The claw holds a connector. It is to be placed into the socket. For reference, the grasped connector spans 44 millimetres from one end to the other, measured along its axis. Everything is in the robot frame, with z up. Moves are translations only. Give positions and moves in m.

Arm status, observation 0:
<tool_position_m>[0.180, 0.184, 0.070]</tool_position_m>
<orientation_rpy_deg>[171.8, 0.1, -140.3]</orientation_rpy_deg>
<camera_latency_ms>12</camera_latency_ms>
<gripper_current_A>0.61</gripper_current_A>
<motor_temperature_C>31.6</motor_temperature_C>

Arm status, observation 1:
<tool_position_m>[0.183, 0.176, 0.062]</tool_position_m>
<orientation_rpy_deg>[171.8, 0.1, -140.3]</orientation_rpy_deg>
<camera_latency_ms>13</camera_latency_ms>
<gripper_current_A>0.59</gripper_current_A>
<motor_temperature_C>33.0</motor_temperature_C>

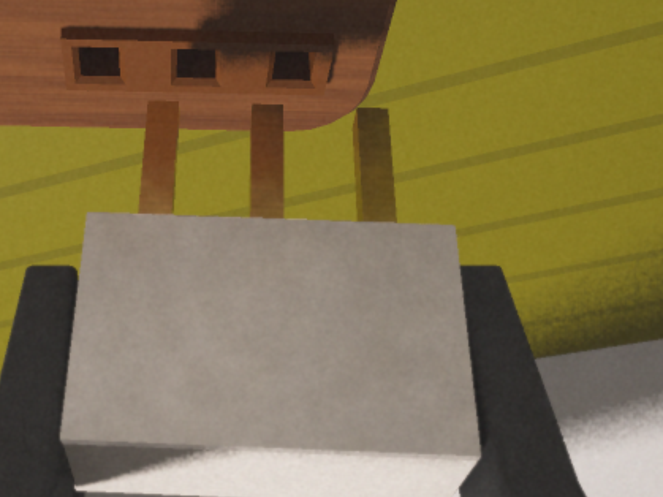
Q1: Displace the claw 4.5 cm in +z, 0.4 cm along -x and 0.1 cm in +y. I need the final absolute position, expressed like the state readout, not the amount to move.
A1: [0.179, 0.177, 0.107]
